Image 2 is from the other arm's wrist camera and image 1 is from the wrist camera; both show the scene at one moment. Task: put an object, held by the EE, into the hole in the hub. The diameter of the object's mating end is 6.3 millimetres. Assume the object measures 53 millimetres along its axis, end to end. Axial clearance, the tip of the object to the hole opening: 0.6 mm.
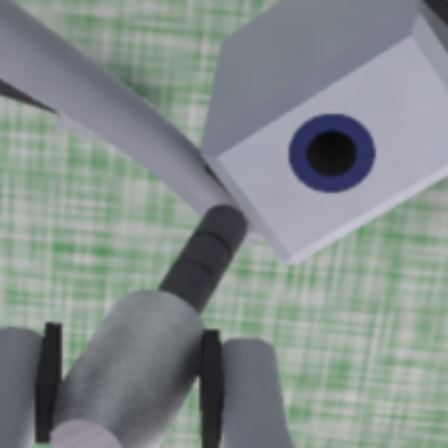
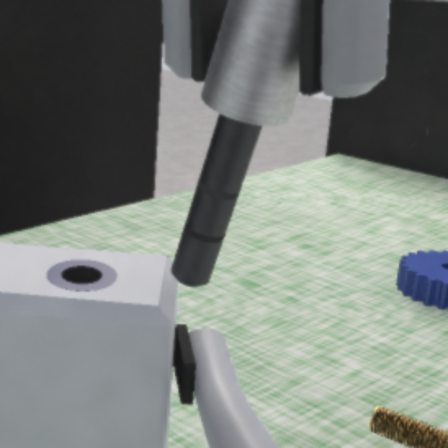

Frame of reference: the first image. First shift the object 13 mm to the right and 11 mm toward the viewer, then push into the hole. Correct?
Not yet. Tilt the object's rear end 12° to the right and 3° toward the viewer, pivoting on its tip. Then make that move, and push it straight in.

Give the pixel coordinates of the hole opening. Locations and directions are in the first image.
[331, 153]

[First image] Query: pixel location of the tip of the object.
[227, 221]

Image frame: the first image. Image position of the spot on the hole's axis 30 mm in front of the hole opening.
[334, 254]

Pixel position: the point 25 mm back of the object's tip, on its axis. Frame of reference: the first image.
[171, 314]

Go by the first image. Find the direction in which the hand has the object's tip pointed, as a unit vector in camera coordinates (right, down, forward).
[0.33, -0.47, 0.82]

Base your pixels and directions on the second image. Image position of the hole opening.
[81, 275]

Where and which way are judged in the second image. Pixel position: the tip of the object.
[188, 279]

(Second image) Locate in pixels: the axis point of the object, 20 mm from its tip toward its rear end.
[224, 168]

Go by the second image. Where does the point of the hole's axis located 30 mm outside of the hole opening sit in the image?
[84, 92]

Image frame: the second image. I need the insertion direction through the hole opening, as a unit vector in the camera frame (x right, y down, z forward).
[0.00, 0.91, 0.42]

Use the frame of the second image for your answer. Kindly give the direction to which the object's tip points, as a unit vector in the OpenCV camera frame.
[-0.19, 0.83, 0.52]

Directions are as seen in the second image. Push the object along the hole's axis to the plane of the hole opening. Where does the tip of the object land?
[188, 282]

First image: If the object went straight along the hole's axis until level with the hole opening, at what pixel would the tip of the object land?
[227, 219]

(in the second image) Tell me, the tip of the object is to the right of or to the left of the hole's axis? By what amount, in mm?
17 mm right

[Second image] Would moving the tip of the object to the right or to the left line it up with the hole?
Left
